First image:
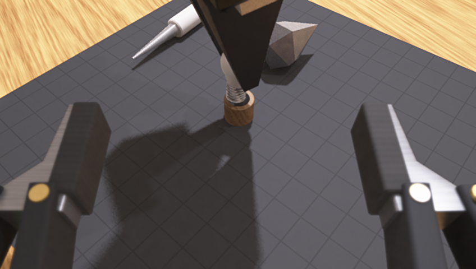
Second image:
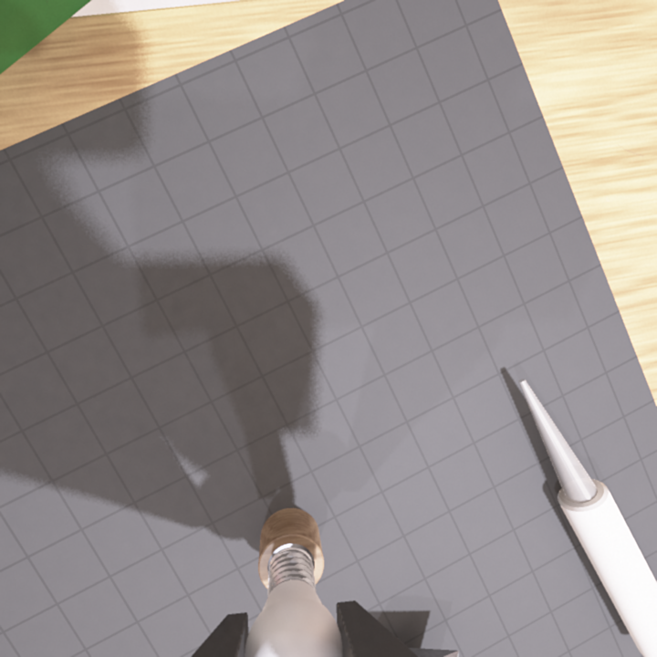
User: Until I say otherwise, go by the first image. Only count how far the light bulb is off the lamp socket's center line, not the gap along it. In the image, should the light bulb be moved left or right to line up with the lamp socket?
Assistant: Right
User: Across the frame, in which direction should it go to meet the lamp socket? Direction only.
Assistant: right
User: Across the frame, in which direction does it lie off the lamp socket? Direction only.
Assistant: left
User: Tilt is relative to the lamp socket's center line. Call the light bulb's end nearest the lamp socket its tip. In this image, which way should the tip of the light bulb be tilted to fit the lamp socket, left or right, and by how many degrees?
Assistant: Right, 5 degrees
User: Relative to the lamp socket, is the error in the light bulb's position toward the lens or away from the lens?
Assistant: Toward the lens
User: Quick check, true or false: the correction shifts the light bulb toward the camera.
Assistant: False
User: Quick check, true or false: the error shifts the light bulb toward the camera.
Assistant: True
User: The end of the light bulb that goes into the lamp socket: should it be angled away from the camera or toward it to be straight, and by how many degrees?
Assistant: Away from the camera, 2°
